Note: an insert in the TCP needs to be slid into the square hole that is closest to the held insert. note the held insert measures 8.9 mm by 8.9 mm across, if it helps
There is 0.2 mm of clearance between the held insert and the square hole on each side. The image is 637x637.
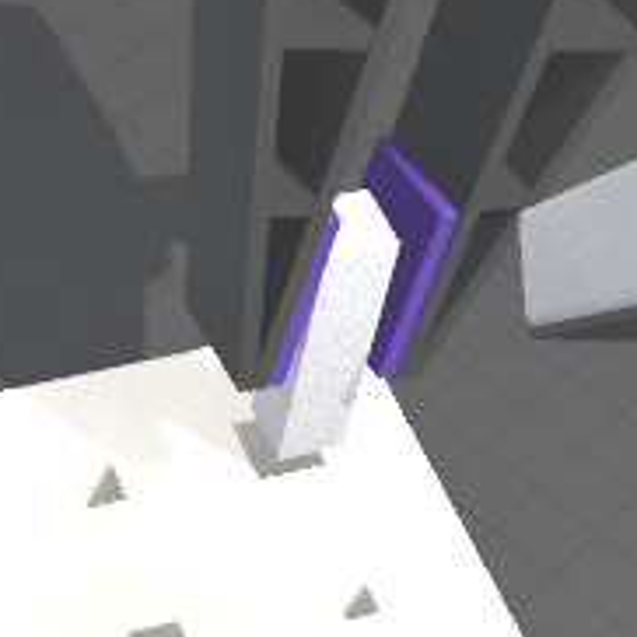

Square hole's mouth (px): (280, 443)
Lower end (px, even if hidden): (295, 429)
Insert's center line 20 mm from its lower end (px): (322, 324)
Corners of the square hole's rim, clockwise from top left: (233, 423), (300, 408), (327, 463), (259, 479)
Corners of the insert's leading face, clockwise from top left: (256, 413), (312, 400), (335, 445), (279, 459)
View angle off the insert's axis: 40°
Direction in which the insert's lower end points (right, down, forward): [-0.04, 0.58, 0.81]
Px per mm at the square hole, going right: 7.8
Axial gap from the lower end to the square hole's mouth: 3.8 mm
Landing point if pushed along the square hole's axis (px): (291, 447)
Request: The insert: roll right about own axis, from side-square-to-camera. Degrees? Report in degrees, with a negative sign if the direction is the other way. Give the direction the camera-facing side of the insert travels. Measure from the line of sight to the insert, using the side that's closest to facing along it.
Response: +33
